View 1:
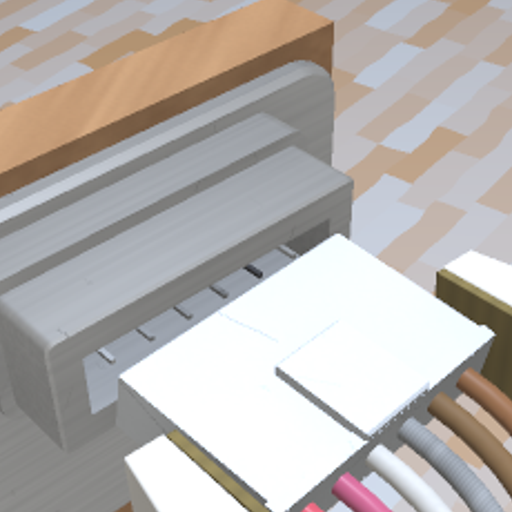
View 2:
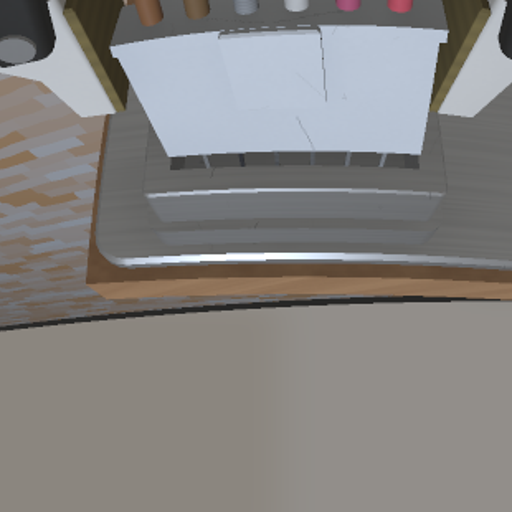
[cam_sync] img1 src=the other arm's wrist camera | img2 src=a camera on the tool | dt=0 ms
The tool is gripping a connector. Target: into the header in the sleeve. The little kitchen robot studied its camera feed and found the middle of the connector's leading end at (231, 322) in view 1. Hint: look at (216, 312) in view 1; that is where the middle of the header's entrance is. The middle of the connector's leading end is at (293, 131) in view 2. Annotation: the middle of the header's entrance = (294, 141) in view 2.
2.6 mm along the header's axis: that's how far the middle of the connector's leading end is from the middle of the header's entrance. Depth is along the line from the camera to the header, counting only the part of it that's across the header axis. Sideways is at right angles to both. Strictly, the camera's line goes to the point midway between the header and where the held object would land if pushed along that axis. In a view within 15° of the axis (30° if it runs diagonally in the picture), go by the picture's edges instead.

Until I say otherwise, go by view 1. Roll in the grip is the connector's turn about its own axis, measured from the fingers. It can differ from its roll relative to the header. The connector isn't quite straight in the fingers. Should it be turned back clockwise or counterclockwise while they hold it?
It should be turned back counterclockwise, 4 degrees.
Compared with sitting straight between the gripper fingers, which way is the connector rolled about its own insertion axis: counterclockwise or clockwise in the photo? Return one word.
clockwise
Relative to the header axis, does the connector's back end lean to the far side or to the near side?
far side
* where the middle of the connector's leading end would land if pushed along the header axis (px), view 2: (293, 140)
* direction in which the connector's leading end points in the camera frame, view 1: [-0.71, -0.56, 0.42]
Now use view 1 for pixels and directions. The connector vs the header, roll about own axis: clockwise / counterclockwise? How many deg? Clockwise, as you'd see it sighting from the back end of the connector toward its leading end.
clockwise, 3°
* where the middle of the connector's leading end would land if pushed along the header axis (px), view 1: (217, 312)
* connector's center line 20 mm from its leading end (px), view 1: (355, 415)
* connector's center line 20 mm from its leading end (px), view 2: (277, 35)
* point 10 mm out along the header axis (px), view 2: (294, 106)
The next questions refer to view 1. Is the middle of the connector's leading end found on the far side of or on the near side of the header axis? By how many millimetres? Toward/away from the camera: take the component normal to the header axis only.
far side, 0.3 mm
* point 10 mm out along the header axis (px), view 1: (270, 352)
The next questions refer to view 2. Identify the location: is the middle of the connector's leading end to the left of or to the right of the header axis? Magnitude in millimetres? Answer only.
left, 0.2 mm
